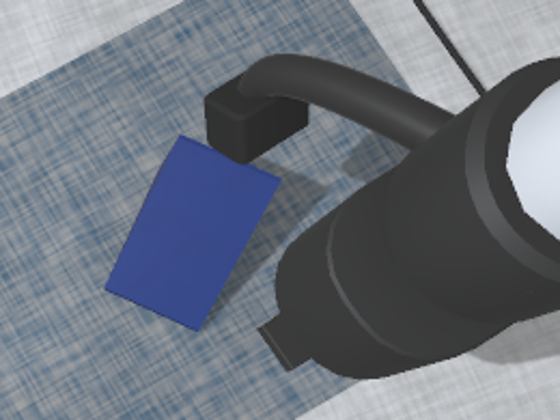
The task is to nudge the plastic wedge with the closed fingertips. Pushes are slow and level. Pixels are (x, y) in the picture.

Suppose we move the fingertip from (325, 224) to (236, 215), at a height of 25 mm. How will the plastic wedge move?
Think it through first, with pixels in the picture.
In the picture, it goes mostly left.
The center of mass is at (193, 222). Projected to the push's height, it's at (200, 213).
The push's line passes through the center of mass.
Pushing left, through the center of mass, slides it with almost no turn.
Answer: It slides along with almost no turn.
